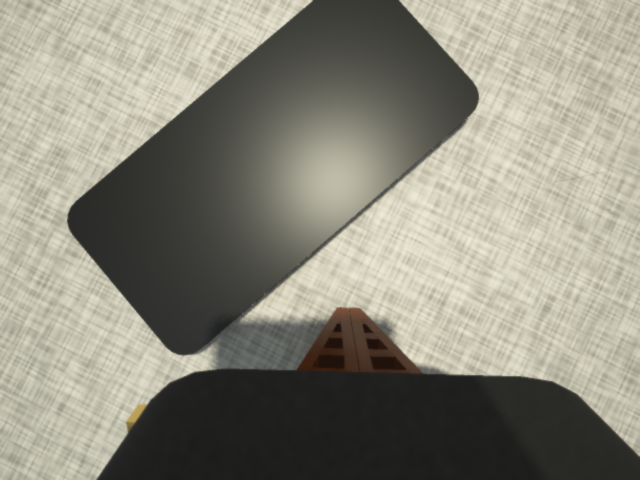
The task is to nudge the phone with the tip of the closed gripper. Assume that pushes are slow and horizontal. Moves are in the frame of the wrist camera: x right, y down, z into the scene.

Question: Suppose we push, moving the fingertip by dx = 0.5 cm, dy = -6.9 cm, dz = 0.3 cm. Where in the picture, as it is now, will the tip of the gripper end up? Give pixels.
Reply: [360, 142]

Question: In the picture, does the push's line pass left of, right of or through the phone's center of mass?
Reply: Right of it

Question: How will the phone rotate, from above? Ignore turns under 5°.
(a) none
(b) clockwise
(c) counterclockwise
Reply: c

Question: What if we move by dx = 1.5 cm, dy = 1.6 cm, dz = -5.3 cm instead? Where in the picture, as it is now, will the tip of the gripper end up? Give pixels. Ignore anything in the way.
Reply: [434, 450]
